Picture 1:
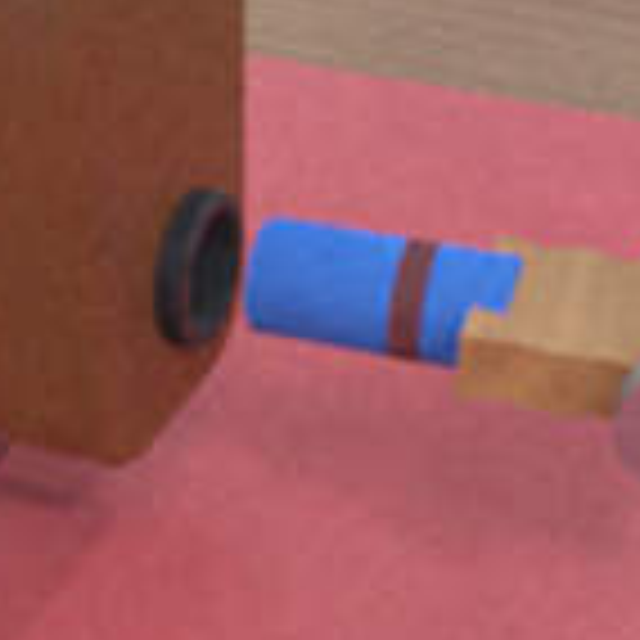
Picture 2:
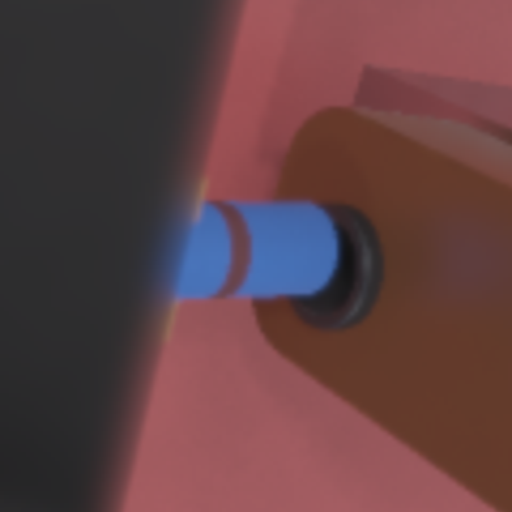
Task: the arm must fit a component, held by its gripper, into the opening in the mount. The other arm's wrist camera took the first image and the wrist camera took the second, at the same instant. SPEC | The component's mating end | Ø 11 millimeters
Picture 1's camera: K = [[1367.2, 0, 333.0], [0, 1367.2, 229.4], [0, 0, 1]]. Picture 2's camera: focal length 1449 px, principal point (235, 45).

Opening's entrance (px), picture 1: (215, 271)
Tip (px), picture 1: (262, 273)
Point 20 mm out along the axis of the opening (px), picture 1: (414, 310)
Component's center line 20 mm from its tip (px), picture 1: (475, 311)
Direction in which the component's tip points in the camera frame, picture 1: [-0.96, -0.16, 0.23]
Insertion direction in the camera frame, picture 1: [-0.95, -0.17, 0.28]
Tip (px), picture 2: (307, 247)
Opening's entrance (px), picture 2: (322, 266)
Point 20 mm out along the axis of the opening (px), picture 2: (197, 262)
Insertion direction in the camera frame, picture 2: [0.76, 0.12, 0.64]
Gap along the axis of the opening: 6 mm
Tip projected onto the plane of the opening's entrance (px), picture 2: (344, 249)
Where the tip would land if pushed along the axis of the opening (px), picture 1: (200, 261)
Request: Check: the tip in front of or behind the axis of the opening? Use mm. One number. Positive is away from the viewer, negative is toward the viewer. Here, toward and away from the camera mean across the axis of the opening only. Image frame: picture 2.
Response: -4
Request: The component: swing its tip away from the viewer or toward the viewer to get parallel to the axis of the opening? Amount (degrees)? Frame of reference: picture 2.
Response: 1° away
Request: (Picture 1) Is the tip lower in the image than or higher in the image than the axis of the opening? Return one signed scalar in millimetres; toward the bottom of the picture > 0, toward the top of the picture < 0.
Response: -1
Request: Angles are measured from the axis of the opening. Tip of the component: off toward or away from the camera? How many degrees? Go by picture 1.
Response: Toward, 3°
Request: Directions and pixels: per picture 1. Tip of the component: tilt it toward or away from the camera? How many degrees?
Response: Away, 3°
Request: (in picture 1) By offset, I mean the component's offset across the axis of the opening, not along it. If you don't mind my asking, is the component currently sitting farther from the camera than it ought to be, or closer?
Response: closer
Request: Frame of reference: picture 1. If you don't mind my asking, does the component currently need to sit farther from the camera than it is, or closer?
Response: farther
